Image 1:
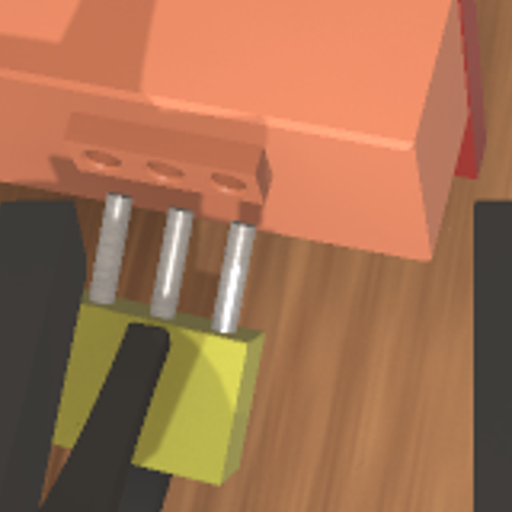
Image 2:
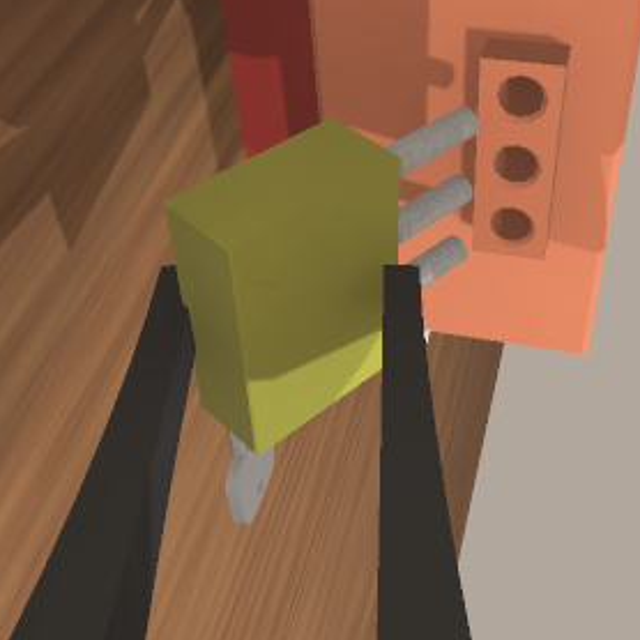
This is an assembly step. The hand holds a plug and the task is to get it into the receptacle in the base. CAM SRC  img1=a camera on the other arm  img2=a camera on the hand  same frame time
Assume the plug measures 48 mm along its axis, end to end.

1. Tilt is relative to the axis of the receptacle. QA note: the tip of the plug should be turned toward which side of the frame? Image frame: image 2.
Left
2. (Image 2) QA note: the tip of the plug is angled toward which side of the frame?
Right
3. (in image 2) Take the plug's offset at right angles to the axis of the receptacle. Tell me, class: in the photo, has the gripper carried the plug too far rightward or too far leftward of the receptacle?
It has carried it too far leftward.
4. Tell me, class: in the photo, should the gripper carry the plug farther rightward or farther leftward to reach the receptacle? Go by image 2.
It should carry it farther rightward.
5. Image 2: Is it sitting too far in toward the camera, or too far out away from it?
Too far out away from it
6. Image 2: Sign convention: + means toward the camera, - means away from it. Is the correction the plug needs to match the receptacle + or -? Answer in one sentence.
The correction is +.
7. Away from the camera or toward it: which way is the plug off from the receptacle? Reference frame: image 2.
away
